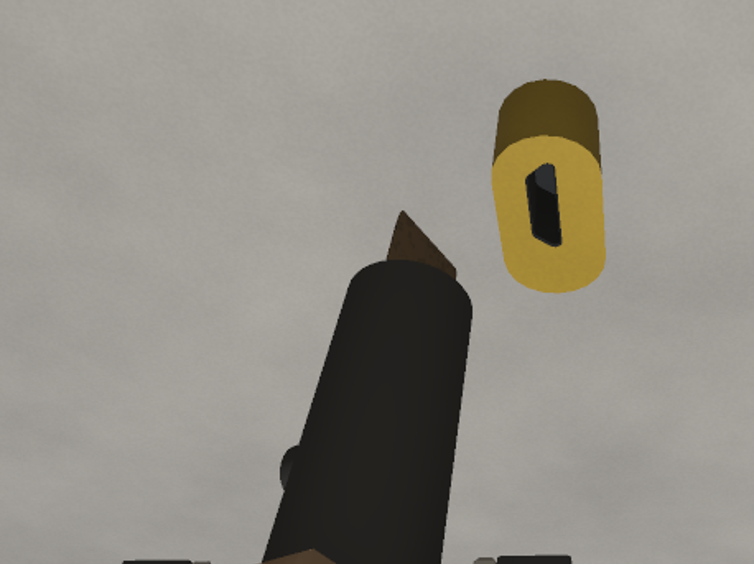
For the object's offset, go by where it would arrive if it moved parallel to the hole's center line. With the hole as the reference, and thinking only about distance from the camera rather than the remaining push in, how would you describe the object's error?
Further from the camera than the target
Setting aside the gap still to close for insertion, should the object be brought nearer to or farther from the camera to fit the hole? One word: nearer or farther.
nearer
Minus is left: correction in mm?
19 mm
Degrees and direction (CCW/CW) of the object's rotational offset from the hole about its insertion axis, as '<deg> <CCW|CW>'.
24.9 CCW
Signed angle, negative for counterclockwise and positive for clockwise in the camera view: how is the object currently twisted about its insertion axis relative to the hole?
-24.9°
